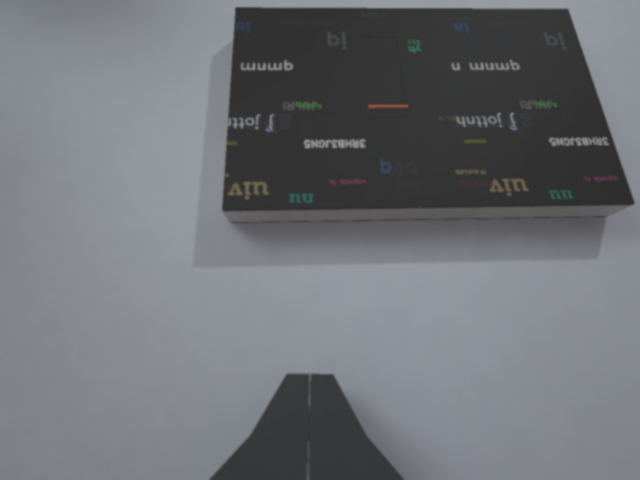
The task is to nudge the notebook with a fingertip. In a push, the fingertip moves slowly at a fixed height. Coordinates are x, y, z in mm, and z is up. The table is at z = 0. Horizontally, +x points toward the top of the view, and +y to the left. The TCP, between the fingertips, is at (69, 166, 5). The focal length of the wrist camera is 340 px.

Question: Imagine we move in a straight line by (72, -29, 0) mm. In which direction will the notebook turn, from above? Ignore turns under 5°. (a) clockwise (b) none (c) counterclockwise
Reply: b

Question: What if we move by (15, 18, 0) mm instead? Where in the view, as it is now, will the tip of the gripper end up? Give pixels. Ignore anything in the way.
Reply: (247, 332)

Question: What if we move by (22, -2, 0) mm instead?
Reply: (315, 306)
